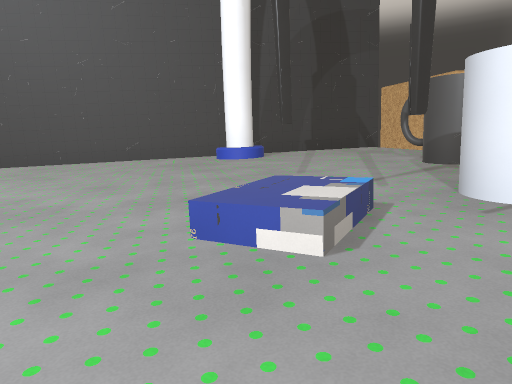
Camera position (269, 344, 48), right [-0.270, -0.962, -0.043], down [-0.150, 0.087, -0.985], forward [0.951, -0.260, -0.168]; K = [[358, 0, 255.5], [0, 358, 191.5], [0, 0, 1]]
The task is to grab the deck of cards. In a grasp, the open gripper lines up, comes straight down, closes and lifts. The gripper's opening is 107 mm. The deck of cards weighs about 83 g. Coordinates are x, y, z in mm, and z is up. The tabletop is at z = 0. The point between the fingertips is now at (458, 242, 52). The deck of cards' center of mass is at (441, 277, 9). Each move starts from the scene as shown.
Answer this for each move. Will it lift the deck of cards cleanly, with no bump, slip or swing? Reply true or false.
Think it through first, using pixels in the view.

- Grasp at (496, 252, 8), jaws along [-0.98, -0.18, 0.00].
Open fingertips: (261, 180) and (348, 200)
Their height above the table: 8 mm
Way in: a finger hits the deck of cards at (343, 182).
Answer: false

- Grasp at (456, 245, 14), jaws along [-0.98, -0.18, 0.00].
Open fingertips: (287, 177) and (410, 200)
Their height above the table: 14 mm
Way in: clear.
The fingers overlap it by 4 mm from their tips.
They meet a corner or a slope.
That's too steep for friction to hold.
Answer: false
